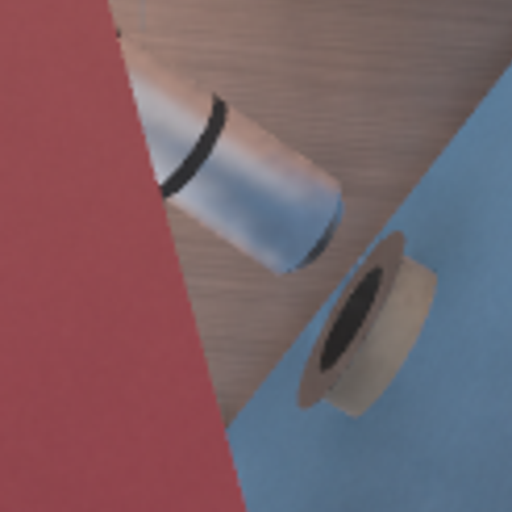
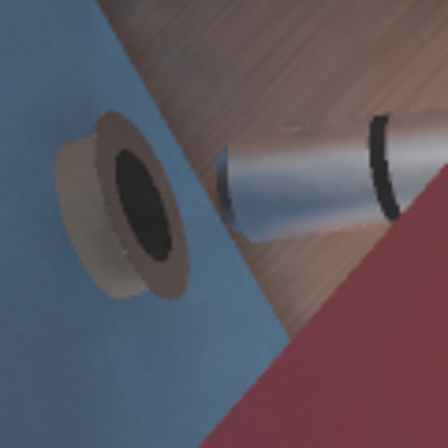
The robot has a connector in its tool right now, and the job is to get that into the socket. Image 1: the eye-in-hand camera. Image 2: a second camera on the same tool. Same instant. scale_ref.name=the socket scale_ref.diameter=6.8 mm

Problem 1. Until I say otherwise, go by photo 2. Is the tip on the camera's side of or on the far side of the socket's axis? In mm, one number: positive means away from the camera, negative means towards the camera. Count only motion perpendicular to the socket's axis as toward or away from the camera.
3.2
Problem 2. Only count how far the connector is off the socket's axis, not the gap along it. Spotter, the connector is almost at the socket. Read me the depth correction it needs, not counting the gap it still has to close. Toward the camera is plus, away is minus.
+3.2 mm
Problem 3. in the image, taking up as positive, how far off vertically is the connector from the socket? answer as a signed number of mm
-0.7 mm
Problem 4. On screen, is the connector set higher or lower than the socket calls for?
lower
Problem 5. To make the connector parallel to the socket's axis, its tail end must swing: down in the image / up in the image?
Up
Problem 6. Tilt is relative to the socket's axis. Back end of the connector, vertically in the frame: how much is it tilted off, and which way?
9°, down
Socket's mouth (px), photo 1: (351, 319)
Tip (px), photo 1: (318, 235)
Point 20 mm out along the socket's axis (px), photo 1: (46, 142)
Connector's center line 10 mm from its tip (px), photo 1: (178, 140)
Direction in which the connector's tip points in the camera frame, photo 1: [0.78, 0.55, 0.29]
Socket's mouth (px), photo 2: (142, 206)
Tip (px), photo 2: (229, 191)
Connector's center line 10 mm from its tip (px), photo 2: (402, 167)
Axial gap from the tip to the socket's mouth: 3.9 mm
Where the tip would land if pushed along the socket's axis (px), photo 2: (164, 211)
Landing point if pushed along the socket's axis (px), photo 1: (376, 269)
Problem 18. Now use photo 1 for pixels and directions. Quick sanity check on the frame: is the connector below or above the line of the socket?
Above
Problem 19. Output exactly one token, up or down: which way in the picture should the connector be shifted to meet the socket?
down
